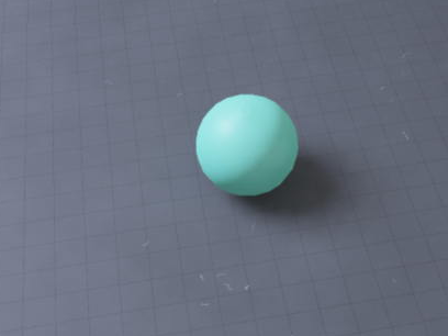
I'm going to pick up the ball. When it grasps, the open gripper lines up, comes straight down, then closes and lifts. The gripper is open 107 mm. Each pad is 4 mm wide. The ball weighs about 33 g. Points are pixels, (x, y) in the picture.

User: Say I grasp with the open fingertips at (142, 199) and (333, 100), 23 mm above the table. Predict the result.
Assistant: It's held firmly, and lifts cleanly.
